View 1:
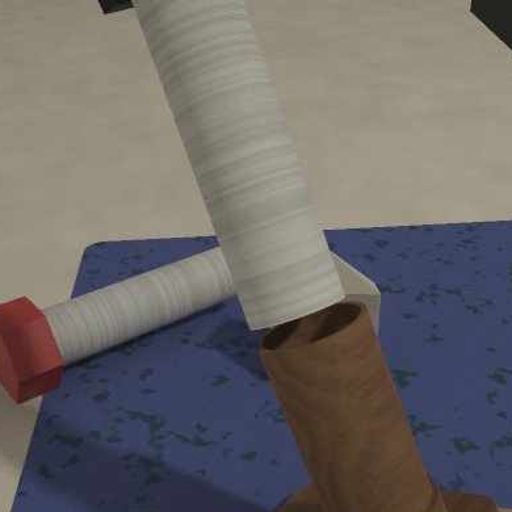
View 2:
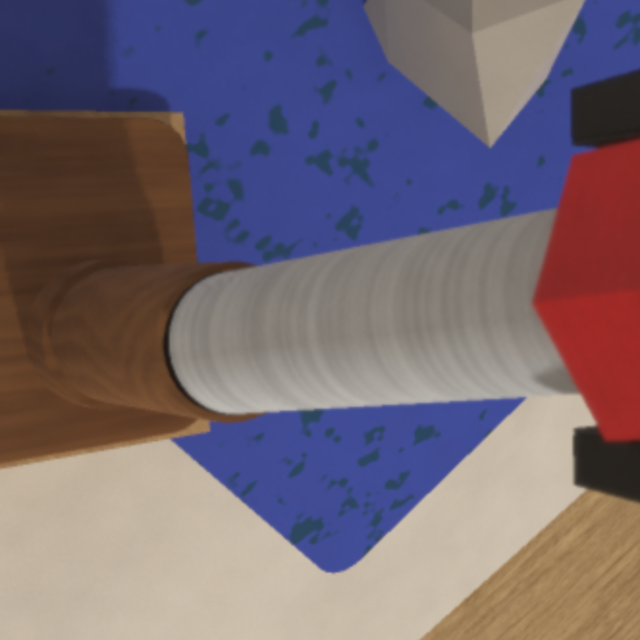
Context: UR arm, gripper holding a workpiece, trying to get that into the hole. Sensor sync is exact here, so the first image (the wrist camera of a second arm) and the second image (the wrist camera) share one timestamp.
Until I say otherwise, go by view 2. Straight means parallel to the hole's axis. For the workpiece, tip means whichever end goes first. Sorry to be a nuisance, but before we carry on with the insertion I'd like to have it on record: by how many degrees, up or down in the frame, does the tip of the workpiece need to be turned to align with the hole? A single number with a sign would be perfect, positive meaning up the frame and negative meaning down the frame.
+6°

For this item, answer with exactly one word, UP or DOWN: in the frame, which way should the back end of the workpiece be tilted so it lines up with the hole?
DOWN

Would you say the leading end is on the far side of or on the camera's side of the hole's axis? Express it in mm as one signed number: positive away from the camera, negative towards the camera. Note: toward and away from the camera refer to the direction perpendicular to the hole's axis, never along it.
-2.7

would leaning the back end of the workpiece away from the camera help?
no

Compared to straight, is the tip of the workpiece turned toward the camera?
Yes

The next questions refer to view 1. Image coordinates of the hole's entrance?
(310, 326)

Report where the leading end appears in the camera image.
(297, 312)

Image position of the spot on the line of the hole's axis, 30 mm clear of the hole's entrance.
(273, 228)

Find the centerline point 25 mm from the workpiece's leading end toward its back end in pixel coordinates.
(267, 227)

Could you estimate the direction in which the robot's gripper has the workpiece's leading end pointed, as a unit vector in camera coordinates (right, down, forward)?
[0.33, 0.94, 0.10]

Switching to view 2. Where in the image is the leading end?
(235, 342)

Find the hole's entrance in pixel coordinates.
(235, 342)

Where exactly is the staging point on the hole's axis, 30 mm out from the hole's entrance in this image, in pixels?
(307, 346)

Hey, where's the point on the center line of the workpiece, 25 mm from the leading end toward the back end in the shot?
(309, 333)

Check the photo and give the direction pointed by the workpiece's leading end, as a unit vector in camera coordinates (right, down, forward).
[-0.76, 0.11, 0.64]

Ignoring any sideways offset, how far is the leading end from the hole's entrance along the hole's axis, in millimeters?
5.7 mm

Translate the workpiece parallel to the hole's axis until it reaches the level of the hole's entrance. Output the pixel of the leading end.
(222, 341)

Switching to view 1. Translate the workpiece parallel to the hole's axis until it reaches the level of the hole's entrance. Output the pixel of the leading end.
(304, 330)
